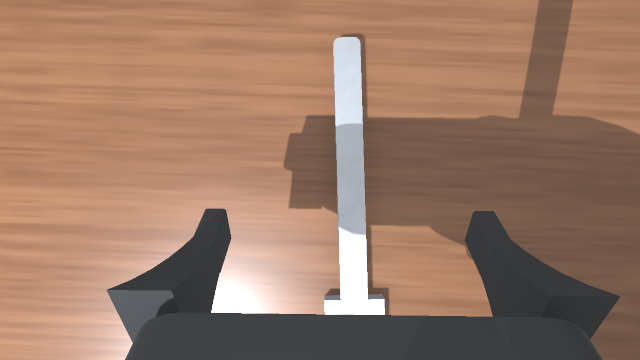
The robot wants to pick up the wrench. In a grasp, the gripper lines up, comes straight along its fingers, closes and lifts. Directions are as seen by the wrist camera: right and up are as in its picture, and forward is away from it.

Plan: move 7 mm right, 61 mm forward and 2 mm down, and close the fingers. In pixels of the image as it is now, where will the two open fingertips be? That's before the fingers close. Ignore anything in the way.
(265, 215) and (438, 217)

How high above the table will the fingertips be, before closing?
10 mm

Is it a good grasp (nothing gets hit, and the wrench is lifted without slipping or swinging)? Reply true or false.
true

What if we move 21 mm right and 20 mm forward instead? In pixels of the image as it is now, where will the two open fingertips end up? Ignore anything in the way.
(282, 219) and (495, 221)

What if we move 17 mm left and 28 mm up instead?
(191, 160) and (430, 162)

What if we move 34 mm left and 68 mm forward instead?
(202, 210) and (369, 212)
